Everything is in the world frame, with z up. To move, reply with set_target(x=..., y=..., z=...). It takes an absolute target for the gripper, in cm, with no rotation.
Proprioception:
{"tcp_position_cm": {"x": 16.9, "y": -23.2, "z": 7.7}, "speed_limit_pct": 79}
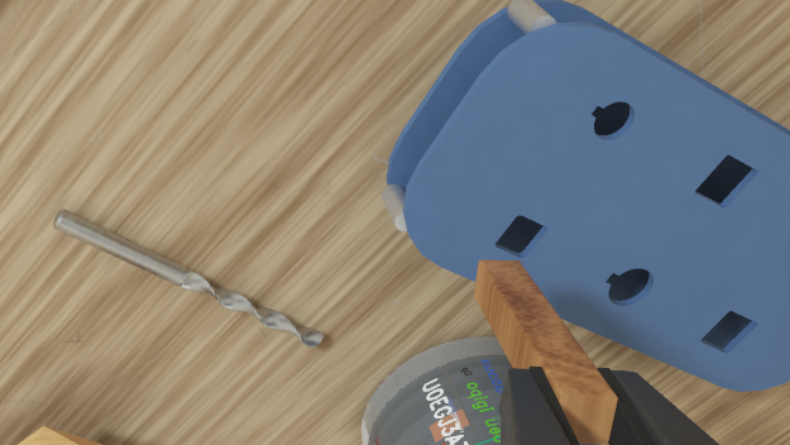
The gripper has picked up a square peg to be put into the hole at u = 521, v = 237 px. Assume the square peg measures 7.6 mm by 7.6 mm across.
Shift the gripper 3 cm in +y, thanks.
set_target(x=16.9, y=-20.2, z=7.7)
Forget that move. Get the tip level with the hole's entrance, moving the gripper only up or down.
set_target(x=16.9, y=-23.2, z=5.5)
